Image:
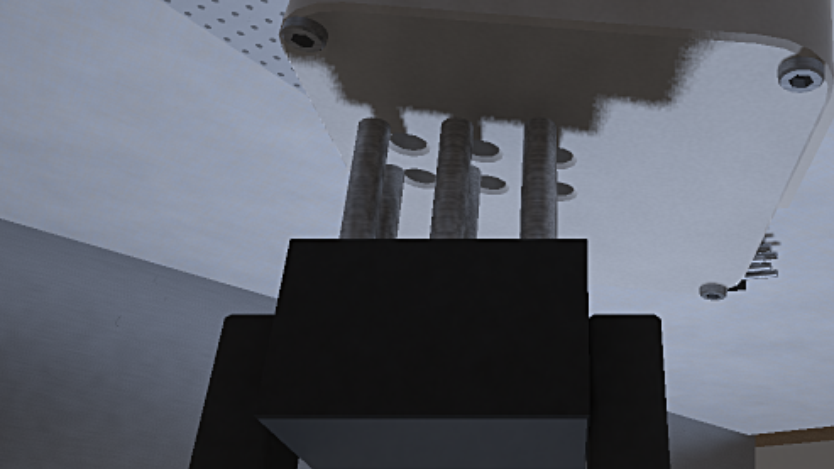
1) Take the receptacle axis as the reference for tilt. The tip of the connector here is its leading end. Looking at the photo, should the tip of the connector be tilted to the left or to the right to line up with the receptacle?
To the right.
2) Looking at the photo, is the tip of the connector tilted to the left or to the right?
To the left.
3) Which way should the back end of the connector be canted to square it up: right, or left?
It should be canted left.
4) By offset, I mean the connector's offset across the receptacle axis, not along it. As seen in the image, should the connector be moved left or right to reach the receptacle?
Right
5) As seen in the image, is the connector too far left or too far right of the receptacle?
Too far left
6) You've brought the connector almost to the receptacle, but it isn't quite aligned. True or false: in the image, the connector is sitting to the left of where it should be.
True
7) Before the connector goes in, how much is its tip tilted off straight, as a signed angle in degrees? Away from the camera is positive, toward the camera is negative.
+6°
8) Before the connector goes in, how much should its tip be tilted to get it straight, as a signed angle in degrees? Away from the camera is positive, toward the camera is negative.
-6°
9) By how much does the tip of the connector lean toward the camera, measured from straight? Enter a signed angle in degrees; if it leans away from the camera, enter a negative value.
-6°
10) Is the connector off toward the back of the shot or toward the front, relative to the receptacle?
Toward the front
